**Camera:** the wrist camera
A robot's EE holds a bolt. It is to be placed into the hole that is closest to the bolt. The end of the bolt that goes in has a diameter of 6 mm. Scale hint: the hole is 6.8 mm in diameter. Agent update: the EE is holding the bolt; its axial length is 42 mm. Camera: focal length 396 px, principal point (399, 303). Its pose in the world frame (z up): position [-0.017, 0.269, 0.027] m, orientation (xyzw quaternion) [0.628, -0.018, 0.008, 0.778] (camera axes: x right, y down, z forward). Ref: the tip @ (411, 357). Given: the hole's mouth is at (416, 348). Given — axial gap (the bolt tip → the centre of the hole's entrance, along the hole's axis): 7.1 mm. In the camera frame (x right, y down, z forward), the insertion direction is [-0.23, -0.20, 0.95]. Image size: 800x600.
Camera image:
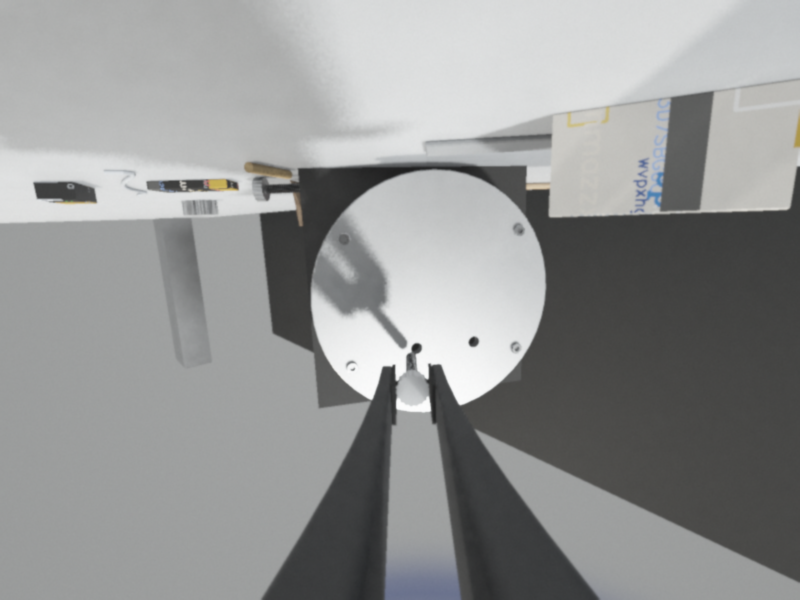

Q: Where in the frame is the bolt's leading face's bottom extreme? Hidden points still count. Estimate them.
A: (410, 362)

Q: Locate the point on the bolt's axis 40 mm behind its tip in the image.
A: (412, 388)

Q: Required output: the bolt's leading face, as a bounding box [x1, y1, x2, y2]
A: [405, 352, 416, 362]

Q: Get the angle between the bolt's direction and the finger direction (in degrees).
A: 0 deg

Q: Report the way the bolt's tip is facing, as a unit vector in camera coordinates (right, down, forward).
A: [0.01, -0.20, 0.98]

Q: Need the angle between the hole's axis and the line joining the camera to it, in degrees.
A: 24 deg

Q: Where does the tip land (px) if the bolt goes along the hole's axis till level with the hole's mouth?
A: (407, 352)

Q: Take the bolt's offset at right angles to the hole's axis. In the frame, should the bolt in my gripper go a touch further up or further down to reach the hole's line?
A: up

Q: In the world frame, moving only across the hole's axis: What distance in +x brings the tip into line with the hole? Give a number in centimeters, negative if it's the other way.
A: +0.5

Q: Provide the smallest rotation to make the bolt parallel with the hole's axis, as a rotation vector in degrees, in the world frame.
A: [0, 0, -14]

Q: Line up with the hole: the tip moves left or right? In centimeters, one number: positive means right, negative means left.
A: +0.5

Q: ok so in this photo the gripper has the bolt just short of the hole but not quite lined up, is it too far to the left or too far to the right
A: too far to the left

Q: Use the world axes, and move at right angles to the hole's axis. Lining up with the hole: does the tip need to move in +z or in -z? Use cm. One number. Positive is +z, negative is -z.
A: -0.2

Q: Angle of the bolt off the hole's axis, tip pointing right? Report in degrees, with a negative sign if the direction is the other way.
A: +14

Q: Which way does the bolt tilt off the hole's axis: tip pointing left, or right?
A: Right

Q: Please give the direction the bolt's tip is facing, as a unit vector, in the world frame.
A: [0.00, -1.00, 0.01]
